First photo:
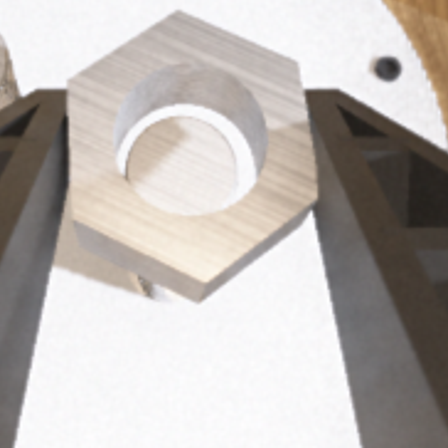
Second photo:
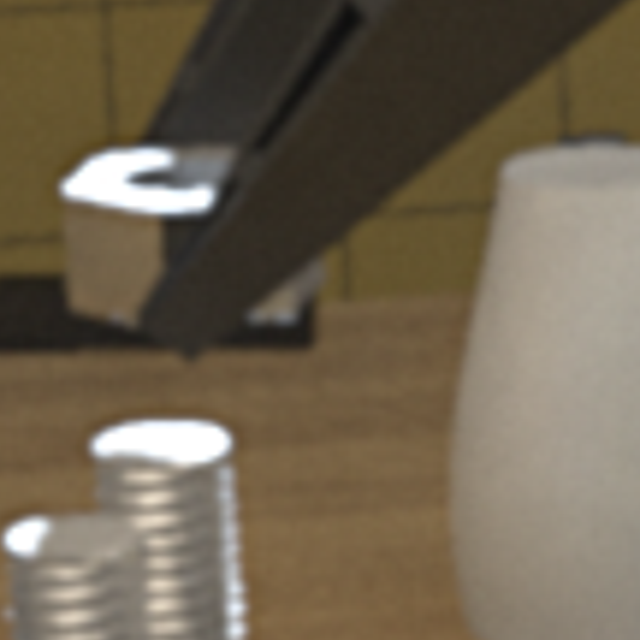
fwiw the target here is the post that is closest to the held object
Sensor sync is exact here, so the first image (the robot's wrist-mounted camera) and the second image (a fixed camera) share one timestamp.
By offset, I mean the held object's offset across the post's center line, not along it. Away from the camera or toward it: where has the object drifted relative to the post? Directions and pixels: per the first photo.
Toward it
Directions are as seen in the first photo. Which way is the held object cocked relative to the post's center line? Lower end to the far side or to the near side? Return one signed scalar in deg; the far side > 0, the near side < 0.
0
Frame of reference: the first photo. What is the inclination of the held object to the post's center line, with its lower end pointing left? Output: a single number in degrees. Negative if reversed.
0
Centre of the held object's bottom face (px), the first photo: (185,172)
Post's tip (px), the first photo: (181,169)
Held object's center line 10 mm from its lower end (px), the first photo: (189,146)
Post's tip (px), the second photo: (161,443)
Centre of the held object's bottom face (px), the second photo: (198,296)
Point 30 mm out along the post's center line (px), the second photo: (147,183)
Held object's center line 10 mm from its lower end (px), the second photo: (194,208)
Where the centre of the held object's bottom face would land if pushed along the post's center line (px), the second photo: (206,440)
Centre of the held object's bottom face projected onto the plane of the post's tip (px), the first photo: (179,207)
